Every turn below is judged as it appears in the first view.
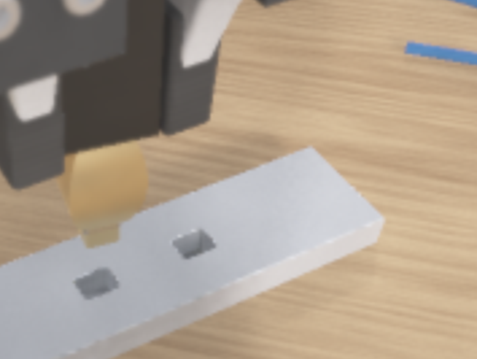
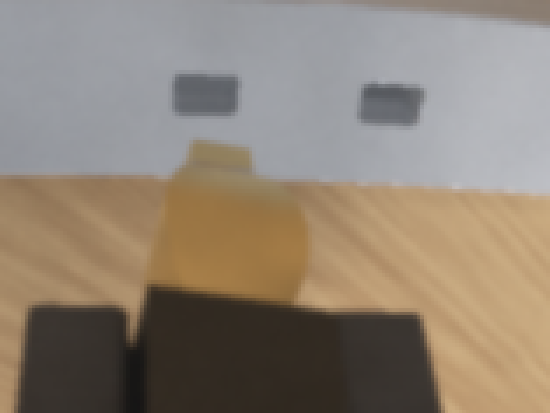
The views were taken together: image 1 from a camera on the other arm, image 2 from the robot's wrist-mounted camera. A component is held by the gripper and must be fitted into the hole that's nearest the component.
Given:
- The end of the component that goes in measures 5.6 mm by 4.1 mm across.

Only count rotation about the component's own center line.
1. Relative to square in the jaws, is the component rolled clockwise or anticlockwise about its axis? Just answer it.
Clockwise
